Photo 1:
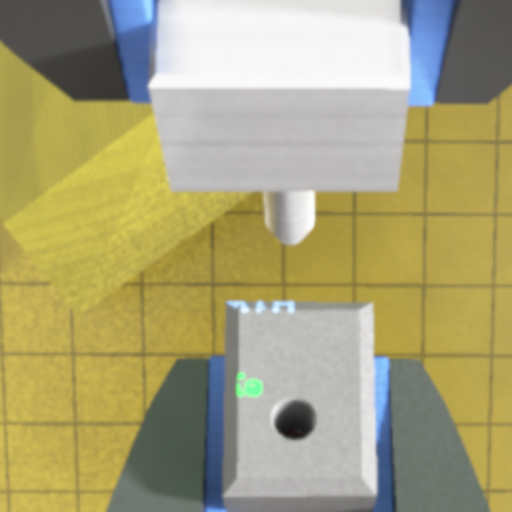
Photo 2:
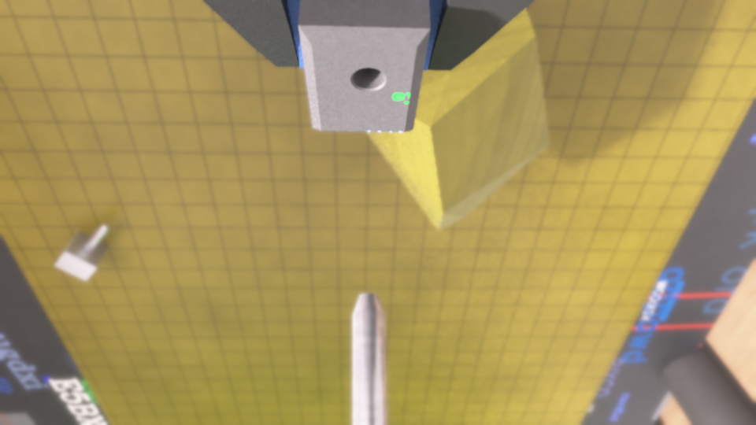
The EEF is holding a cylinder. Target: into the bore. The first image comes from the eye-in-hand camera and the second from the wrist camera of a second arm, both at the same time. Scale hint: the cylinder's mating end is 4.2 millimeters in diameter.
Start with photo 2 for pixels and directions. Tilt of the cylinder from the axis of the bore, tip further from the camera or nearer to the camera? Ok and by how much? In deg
nearer, 2°

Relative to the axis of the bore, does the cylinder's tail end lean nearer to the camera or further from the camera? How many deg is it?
further, 2°

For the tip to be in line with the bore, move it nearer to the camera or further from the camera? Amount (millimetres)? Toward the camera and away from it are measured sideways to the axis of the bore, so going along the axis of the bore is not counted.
nearer, 8.4 mm

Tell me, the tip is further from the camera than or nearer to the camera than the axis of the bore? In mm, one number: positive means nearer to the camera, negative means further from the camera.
-8.4

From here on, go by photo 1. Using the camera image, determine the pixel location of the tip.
(290, 232)

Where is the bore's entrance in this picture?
(293, 419)

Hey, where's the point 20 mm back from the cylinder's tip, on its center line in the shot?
(284, 101)

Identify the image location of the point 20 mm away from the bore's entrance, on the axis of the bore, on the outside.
(294, 354)

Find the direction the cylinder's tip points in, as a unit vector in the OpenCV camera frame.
[-0.03, 0.31, 0.95]

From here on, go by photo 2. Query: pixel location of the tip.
(368, 295)

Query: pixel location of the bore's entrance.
(368, 79)

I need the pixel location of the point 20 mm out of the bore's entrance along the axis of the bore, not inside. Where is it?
(367, 210)

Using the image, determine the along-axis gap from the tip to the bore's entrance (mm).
28.3 mm

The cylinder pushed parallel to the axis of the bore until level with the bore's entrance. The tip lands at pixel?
(370, 115)

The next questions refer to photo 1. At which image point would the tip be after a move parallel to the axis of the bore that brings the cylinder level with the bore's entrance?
(289, 346)

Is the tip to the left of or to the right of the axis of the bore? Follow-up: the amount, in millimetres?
left, 0.5 mm

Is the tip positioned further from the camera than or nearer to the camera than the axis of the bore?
further

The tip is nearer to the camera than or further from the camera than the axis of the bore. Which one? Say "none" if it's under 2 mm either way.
further
